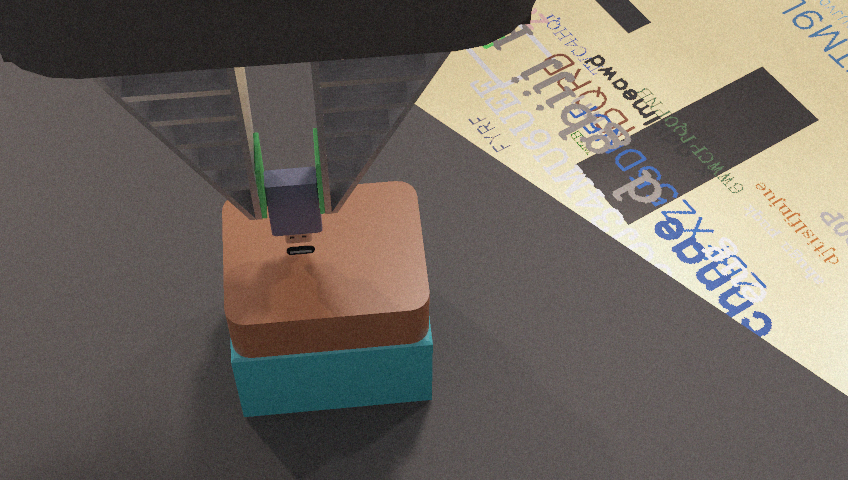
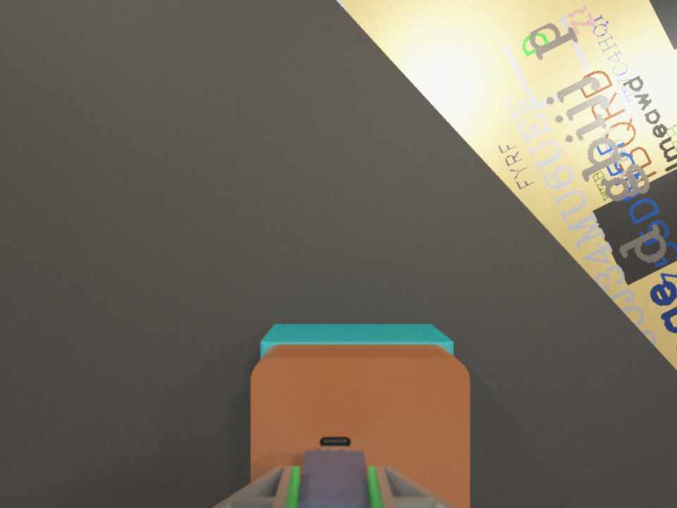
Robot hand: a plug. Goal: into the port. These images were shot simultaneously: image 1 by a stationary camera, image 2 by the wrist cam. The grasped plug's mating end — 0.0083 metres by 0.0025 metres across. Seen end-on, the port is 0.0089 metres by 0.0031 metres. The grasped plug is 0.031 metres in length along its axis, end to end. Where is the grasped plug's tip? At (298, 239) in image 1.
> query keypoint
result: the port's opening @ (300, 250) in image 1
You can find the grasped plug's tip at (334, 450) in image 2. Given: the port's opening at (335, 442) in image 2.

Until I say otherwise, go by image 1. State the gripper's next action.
It's lined up and straight, so guide it straight in.
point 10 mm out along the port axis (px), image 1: (298, 231)
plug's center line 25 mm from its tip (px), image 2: (334, 499)
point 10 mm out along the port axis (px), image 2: (335, 457)
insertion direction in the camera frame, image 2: [0.00, 0.00, 1.00]
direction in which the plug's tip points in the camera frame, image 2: [0.01, 0.00, 1.00]
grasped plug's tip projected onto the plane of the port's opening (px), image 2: (334, 442)
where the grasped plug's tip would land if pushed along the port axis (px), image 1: (300, 250)
